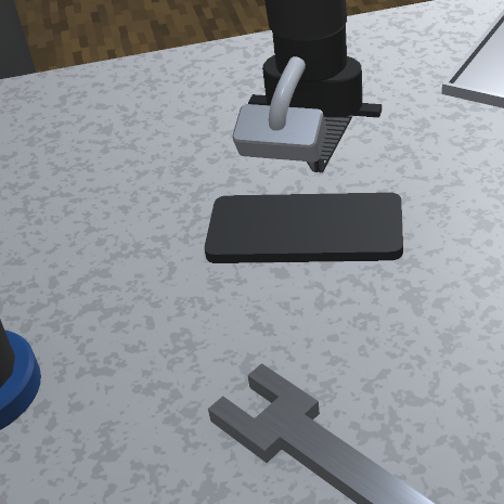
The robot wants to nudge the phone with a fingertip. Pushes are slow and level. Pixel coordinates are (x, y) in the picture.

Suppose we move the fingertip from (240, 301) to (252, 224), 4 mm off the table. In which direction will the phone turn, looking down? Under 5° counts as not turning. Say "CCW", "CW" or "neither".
CW
